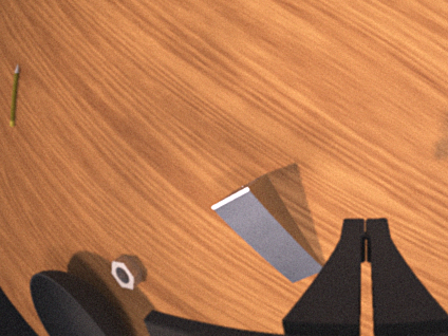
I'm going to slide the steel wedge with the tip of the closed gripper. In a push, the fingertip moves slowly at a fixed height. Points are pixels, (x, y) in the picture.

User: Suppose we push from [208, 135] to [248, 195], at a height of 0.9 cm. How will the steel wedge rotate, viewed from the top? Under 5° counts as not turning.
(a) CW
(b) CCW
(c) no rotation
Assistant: c
